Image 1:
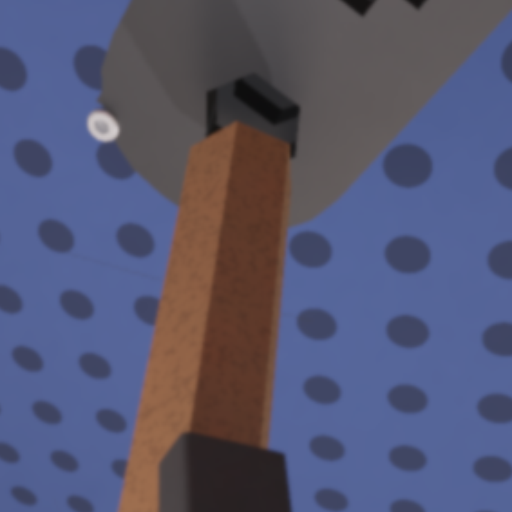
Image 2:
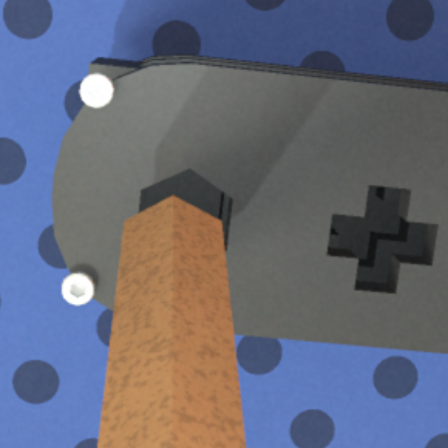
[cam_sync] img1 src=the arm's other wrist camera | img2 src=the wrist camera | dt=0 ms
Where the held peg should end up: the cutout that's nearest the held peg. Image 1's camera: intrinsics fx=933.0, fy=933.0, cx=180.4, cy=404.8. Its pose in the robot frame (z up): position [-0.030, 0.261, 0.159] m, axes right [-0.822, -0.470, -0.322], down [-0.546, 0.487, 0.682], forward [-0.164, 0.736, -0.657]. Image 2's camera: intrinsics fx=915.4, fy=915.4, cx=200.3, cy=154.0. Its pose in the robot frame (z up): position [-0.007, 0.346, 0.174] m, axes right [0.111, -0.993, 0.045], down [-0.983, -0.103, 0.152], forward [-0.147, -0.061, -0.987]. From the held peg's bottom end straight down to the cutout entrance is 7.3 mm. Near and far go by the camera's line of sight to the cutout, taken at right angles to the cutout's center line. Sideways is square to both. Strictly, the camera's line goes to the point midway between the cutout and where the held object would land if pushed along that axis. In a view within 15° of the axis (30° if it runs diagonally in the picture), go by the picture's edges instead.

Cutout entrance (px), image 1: (251,124)
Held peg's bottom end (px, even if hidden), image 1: (242,164)
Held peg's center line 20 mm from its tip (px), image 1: (229,256)
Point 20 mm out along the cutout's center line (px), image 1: (211,195)
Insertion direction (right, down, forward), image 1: [0.32, -0.68, 0.66]
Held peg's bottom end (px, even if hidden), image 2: (172,242)
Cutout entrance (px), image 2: (184,220)
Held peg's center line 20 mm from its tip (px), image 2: (172,313)
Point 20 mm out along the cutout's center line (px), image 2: (188,253)
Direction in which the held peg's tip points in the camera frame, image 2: [-0.03, -0.37, 0.93]
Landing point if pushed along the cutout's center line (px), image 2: (172,231)
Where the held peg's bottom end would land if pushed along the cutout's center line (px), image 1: (255,139)
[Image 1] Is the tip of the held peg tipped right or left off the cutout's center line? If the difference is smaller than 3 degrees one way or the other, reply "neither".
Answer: Left
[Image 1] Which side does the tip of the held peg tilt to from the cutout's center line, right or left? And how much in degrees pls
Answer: 13 degrees left
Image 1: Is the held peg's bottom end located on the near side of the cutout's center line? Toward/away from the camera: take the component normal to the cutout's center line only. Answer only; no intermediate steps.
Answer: No
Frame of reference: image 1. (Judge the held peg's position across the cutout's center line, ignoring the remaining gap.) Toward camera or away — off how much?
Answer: 2 mm away from the camera.
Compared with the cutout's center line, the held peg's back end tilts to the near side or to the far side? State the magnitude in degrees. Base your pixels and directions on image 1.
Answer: 1 degree to the far side
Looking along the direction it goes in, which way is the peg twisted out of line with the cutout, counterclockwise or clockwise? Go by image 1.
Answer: It's twisted 6° counterclockwise out of line.
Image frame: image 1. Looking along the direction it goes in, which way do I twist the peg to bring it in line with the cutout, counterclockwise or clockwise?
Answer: Twist it 6° clockwise.
